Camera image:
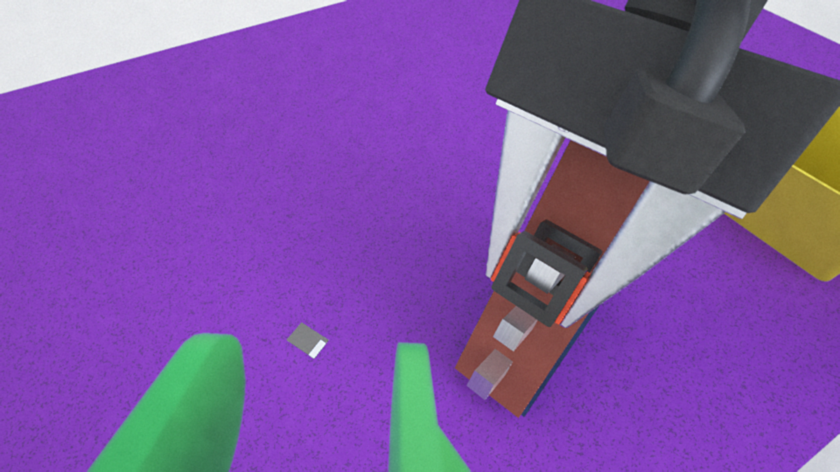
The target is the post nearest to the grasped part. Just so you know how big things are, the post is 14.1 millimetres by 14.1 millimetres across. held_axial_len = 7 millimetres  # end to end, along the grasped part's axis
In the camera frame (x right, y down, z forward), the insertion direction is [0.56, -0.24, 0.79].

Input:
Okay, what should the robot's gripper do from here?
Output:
It's lined up and straight, so slide it straight on.
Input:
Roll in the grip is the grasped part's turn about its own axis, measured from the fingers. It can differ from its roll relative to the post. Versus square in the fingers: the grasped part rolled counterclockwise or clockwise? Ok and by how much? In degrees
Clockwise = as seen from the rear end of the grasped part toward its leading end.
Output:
0°
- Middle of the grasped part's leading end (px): (539,276)
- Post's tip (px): (541,276)
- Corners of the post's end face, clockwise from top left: (535,258), (559,272), (547,293), (524,279)
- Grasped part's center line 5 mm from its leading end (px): (535,279)
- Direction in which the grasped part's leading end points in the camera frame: [0.56, -0.24, 0.79]
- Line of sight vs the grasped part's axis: 27°
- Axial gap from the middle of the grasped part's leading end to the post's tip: 6.4 mm
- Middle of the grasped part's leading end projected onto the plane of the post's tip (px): (543,272)
